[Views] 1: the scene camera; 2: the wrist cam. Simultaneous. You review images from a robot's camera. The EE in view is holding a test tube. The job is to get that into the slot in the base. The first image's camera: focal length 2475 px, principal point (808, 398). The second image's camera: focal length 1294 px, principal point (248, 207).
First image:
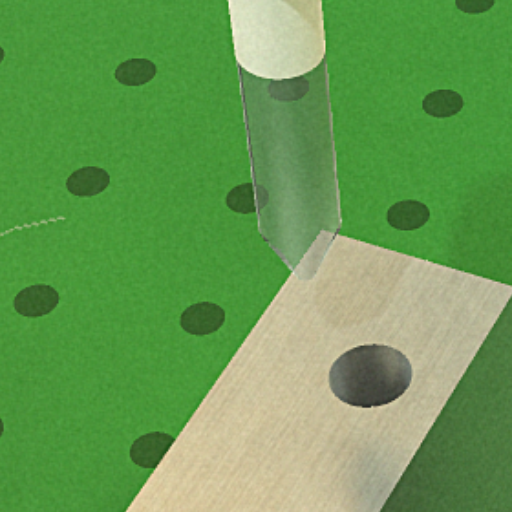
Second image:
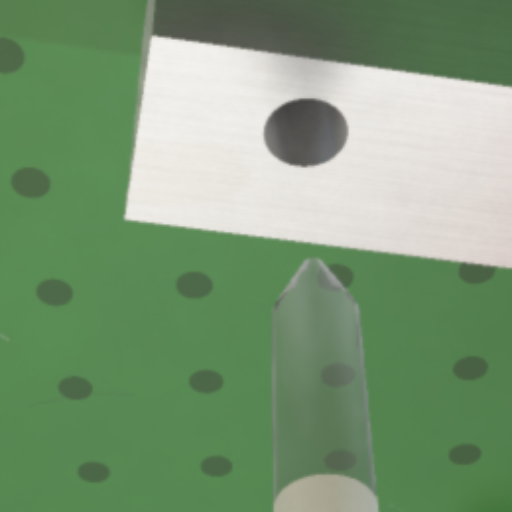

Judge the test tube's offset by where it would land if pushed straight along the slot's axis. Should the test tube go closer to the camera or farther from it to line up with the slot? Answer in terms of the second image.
Closer

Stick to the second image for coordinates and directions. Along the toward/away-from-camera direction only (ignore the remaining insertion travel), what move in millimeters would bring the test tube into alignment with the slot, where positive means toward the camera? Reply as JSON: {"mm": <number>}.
{"mm": 6.4}

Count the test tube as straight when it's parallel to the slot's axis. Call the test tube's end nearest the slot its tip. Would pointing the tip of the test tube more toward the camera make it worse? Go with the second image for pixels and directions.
No

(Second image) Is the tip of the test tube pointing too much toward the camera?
No

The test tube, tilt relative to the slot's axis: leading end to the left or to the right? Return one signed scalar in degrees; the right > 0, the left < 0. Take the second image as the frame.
1
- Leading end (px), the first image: (305, 273)
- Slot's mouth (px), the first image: (370, 375)
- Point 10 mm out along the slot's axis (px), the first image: (362, 326)
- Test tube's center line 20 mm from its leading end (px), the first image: (293, 161)
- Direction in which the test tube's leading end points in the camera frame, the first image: [-0.08, 0.65, 0.76]
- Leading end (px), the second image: (313, 266)
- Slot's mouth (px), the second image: (305, 133)
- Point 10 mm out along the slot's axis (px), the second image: (309, 180)
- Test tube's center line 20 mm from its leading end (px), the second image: (318, 380)
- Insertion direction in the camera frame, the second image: [-0.01, -0.64, 0.77]
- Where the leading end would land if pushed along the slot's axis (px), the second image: (306, 171)
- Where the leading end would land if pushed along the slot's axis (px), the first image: (323, 369)
